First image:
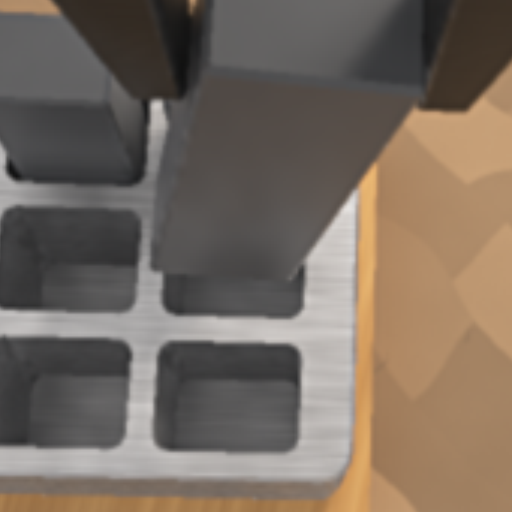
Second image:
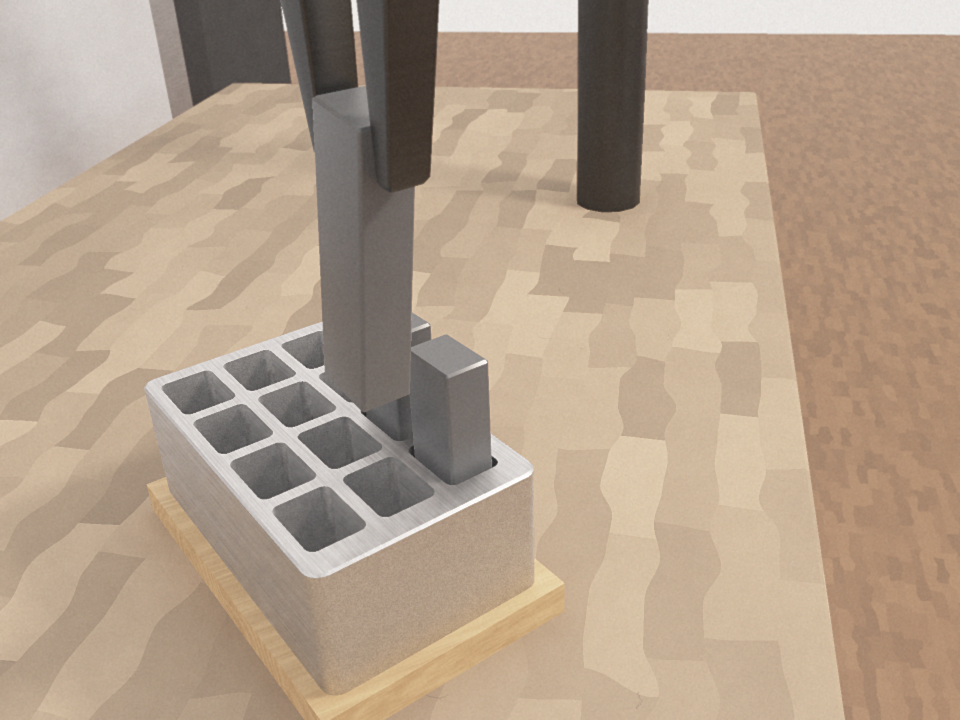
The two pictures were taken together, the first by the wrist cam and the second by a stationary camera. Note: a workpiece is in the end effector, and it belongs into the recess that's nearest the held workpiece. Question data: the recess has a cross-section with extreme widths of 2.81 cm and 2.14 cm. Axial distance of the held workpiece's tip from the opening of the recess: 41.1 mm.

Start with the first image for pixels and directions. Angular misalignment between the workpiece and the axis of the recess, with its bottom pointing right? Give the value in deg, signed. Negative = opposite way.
-9.2

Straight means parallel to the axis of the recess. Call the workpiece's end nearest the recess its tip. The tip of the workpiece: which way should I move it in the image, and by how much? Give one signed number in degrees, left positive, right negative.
-9.2°

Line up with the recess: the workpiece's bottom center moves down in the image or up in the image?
up

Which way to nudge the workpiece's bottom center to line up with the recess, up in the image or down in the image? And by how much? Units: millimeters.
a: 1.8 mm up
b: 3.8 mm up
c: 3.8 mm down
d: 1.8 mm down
b
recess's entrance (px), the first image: [234, 264]
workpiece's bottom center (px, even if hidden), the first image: [224, 228]
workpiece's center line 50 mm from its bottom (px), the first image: [266, 131]
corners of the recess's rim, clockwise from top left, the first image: [167, 210], [307, 215], [303, 319], [160, 315]
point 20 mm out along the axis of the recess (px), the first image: [230, 238]
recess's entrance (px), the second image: [388, 485]
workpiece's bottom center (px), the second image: [366, 384]
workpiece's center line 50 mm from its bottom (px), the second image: [365, 243]
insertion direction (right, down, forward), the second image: [0.04, 0.86, 0.50]
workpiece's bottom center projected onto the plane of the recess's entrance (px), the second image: [378, 490]
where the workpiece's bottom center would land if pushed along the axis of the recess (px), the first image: [234, 283]
